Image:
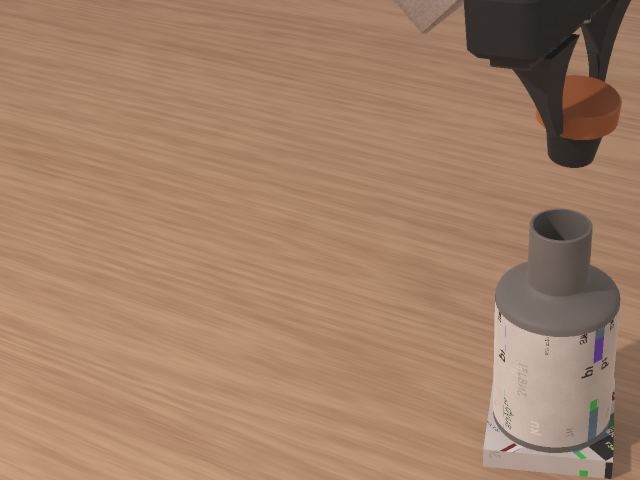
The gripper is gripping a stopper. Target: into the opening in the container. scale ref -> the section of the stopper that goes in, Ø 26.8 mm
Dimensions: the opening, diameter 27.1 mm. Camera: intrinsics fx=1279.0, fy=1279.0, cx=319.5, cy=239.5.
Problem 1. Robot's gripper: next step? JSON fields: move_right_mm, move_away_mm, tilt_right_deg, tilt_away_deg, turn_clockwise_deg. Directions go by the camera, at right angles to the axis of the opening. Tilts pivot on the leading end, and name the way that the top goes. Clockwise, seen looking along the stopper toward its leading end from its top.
{"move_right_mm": -2.8, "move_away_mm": 2.9, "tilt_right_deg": -5, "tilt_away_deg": 4, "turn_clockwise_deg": 0}
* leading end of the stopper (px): (570,154)
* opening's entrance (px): (560,224)
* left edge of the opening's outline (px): (532,223)
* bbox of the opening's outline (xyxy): [532, 209, 589, 240]
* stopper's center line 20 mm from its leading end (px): (576,118)
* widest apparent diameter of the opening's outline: 56 px
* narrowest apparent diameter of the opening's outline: 30 px
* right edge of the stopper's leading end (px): (594,156)
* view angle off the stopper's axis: 56 deg
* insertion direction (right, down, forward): [0.06, 0.83, 0.56]
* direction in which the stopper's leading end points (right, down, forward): [0.00, 0.78, 0.63]
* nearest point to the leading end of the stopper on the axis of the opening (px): (564,151)
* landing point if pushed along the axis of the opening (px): (566,228)
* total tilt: 6 deg
